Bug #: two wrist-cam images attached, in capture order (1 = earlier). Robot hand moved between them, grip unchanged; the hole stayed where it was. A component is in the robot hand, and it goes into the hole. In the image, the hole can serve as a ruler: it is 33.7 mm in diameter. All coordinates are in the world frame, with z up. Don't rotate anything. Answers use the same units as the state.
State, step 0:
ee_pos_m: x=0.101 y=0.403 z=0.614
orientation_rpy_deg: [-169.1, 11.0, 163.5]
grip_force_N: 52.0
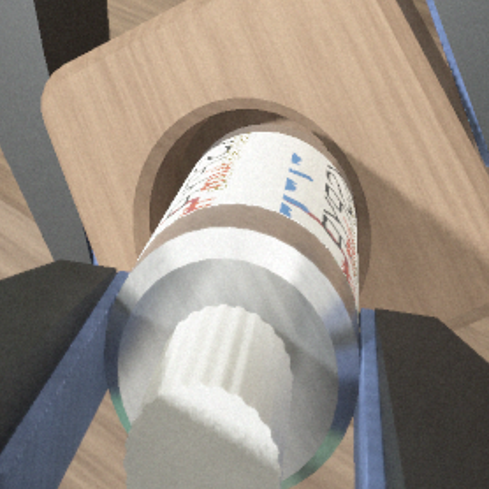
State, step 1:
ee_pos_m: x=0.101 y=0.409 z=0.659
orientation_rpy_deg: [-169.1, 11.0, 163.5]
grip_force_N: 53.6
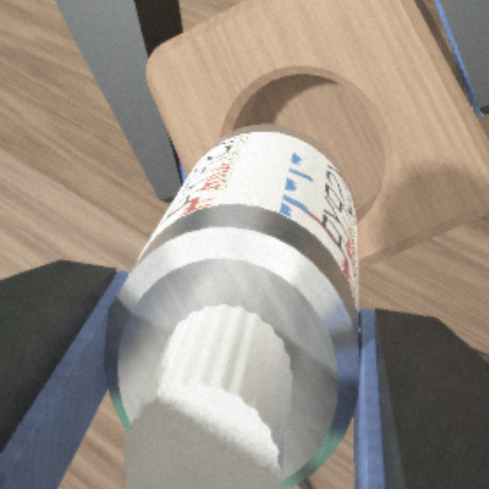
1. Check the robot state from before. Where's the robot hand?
x=0.101 y=0.409 z=0.659
